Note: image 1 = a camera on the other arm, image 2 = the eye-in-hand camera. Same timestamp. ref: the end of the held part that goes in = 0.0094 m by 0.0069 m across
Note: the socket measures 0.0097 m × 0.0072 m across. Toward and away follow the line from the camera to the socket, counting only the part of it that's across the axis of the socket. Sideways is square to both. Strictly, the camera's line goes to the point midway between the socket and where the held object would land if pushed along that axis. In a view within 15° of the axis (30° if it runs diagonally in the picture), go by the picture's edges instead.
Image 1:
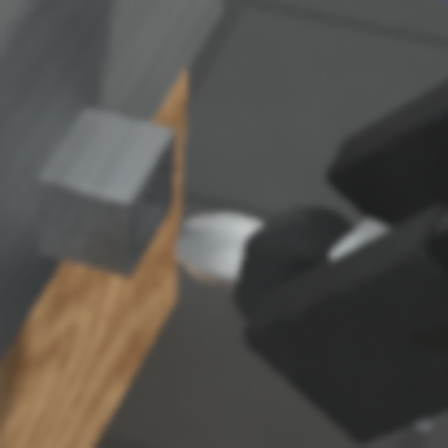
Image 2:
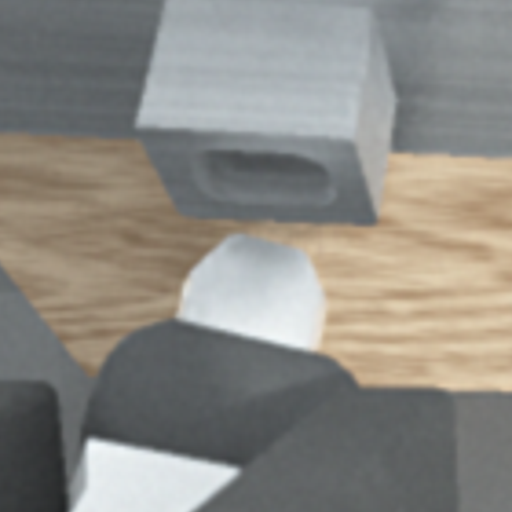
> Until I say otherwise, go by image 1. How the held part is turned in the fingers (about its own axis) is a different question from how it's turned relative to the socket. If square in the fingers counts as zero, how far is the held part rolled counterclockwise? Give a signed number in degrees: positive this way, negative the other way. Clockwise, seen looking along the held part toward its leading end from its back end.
-30
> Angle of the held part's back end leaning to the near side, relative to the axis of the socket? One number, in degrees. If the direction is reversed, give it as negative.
2
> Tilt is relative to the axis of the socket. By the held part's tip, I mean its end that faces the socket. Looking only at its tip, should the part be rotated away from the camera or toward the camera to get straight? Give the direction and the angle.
Toward the camera, 2°
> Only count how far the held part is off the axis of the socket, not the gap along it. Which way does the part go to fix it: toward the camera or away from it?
Toward the camera, 2.6 mm.
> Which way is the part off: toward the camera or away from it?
Away from the camera, 2.6 mm.
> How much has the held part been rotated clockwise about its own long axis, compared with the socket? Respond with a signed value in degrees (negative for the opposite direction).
24
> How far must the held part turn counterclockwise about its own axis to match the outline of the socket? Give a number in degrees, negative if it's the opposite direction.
24
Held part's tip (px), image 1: (185, 238)
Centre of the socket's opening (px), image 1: (152, 204)
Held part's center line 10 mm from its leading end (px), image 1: (266, 260)
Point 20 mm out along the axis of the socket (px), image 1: (320, 248)
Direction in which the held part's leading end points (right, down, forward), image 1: [-0.88, -0.28, 0.38]
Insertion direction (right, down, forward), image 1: [-0.90, -0.27, 0.35]
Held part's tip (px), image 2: (266, 255)
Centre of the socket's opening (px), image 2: (263, 179)
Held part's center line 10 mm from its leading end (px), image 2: (238, 378)
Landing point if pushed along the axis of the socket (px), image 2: (274, 207)
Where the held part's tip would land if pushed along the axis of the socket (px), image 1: (151, 229)
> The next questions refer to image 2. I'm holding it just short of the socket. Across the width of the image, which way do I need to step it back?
To the left.
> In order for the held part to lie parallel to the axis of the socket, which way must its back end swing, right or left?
Right
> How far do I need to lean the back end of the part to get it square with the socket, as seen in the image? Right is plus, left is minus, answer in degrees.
2°
